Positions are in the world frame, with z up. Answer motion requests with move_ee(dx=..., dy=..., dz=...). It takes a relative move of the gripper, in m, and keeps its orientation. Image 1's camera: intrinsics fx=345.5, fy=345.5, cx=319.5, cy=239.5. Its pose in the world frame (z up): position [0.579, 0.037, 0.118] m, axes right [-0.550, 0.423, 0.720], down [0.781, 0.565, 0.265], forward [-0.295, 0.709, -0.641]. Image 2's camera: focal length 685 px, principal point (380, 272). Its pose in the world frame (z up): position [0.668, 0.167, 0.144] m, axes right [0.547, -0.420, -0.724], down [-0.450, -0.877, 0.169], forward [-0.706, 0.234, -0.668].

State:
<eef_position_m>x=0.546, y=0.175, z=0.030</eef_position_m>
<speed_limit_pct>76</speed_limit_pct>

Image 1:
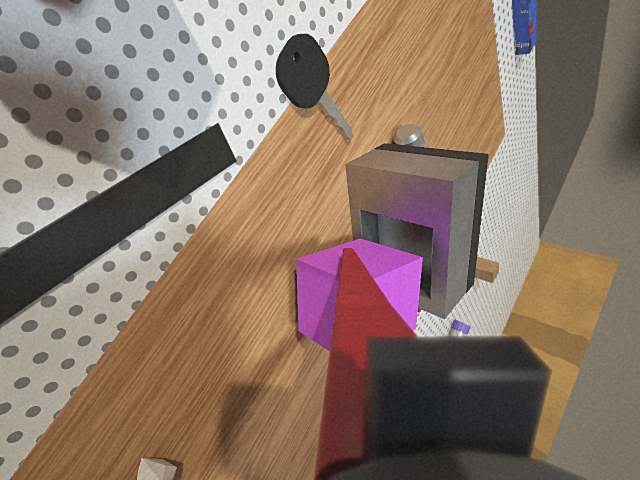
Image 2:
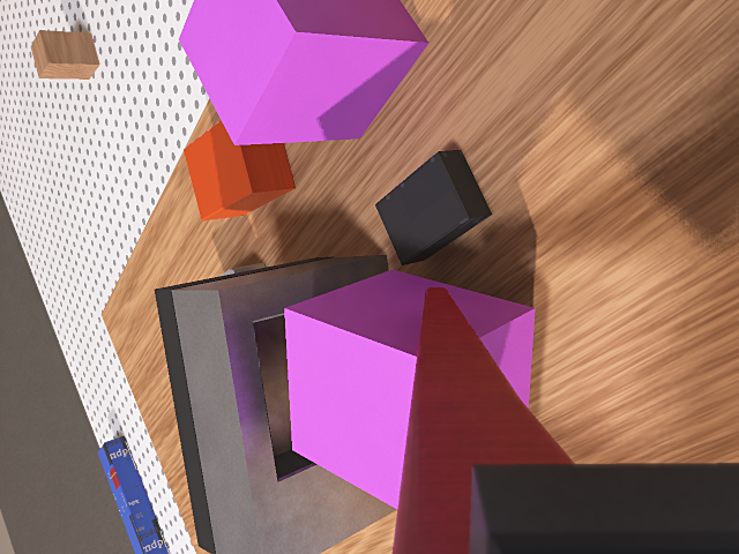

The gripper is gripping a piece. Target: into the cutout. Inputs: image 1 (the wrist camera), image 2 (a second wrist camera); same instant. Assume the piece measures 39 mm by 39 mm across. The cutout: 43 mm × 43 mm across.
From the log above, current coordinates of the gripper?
x=0.546, y=0.175, z=0.030
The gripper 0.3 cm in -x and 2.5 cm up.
move_ee(dx=-0.003, dy=0.000, dz=0.025)
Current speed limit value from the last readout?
76%
